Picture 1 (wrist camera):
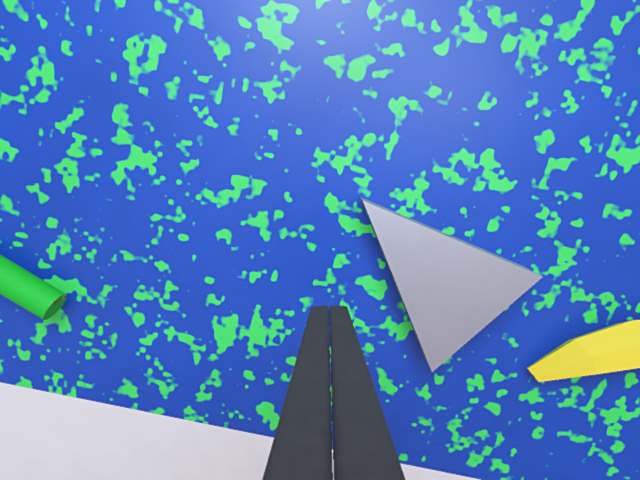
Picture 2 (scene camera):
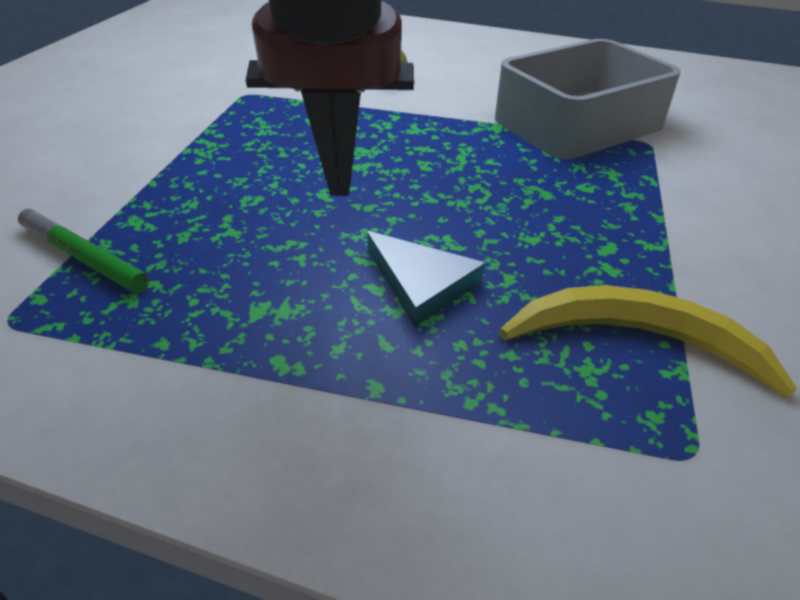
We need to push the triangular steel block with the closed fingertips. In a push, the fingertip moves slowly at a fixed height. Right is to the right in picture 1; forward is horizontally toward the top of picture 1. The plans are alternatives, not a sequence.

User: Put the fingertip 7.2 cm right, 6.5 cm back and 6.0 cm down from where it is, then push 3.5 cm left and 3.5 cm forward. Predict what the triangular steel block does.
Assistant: It slides, and turns clockwise by about 35° (seen from above).

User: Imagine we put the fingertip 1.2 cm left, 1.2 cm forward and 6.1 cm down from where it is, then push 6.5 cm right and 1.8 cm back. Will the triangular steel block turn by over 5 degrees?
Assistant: Yes

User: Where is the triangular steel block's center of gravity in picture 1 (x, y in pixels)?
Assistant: (441, 279)
